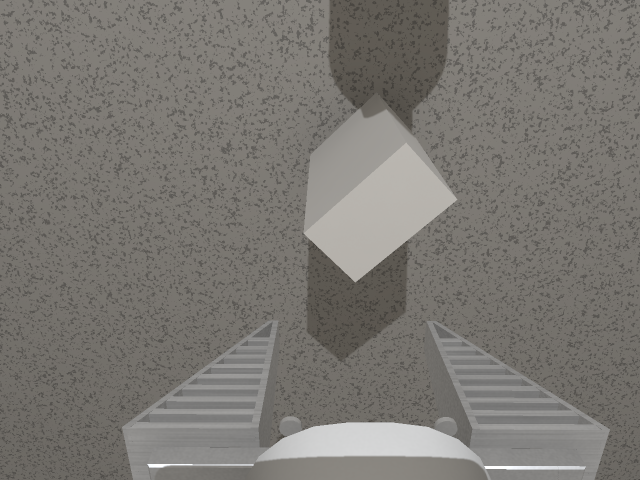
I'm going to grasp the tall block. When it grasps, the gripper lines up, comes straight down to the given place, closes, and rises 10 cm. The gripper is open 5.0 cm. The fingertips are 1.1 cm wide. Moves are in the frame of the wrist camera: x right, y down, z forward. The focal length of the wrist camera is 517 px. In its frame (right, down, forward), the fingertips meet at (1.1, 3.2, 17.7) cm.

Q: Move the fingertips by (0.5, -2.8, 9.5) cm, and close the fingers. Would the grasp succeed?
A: No

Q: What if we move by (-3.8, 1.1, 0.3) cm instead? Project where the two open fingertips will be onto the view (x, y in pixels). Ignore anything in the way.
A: (172, 363) and (315, 363)
